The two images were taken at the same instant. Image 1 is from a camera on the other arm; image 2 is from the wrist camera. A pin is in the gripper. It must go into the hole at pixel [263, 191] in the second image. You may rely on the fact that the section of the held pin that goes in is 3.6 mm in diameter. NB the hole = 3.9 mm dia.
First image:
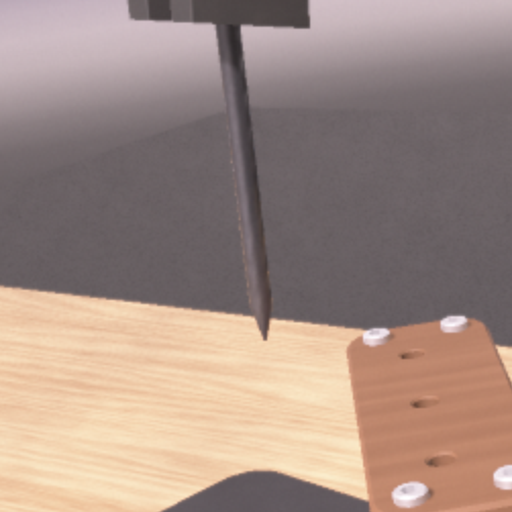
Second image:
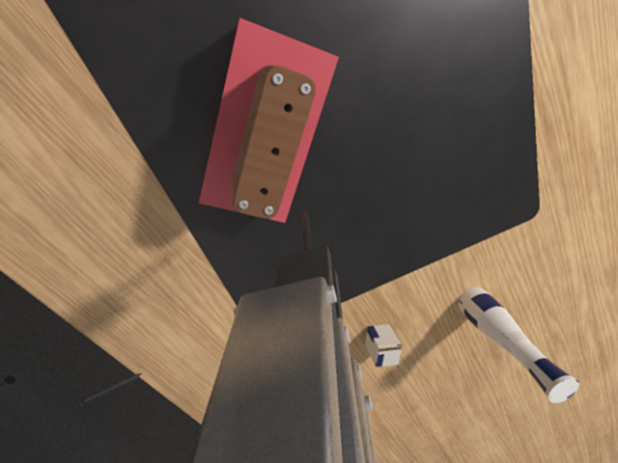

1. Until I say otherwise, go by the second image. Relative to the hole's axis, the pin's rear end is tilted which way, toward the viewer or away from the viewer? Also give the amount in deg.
Away, 3°

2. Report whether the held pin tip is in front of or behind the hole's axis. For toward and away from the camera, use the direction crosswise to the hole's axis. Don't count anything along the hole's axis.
Behind

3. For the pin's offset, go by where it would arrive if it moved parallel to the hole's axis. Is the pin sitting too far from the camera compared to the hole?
Yes

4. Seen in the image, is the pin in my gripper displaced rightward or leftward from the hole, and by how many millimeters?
Rightward, 16.3 mm
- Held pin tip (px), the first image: (265, 340)
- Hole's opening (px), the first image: (412, 353)
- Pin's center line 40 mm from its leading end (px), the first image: (232, 63)
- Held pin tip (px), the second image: (305, 211)
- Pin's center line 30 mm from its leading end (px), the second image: (306, 244)
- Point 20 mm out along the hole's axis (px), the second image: (267, 206)
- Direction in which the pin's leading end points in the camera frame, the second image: [-0.04, -0.53, 0.85]
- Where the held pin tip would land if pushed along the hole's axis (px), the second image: (303, 208)
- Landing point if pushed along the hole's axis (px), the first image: (272, 368)

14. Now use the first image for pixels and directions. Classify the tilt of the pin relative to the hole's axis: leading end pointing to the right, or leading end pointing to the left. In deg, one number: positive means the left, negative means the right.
7

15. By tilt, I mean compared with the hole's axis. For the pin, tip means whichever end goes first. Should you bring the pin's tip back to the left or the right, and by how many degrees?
The right, 7°

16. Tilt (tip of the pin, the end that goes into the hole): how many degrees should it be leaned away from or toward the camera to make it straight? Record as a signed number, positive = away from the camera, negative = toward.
9°
